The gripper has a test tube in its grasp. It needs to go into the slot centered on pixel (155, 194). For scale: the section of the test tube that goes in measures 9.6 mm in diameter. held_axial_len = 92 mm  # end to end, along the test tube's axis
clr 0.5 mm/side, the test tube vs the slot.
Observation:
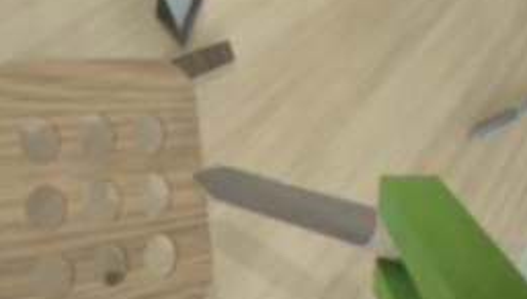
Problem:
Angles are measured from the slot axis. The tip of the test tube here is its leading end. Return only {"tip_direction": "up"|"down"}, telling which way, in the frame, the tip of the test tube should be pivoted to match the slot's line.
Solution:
{"tip_direction": "down"}

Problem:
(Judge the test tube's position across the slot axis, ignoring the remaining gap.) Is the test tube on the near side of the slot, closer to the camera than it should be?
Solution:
No

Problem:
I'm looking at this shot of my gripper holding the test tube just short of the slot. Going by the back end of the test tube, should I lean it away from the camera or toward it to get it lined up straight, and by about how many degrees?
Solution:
Toward the camera, 3.0°

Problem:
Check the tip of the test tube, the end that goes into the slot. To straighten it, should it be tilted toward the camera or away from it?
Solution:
Away from it

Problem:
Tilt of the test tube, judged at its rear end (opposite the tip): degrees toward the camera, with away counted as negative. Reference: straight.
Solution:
-3.0°

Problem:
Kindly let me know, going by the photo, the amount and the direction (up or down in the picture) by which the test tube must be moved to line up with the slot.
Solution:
Down, 4.4 mm
